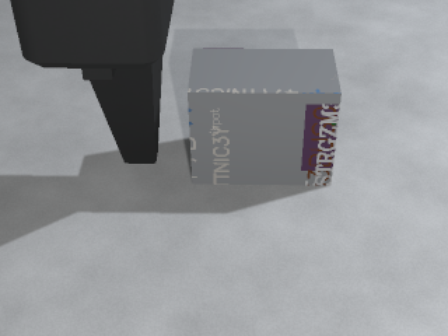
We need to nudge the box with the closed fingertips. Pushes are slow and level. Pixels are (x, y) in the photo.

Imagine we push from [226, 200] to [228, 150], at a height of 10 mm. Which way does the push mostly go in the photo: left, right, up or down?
up

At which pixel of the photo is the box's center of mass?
[262, 117]

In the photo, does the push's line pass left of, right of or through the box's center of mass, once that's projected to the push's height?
Left of it

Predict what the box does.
It slides, and turns clockwise by about 30° (seen from above).
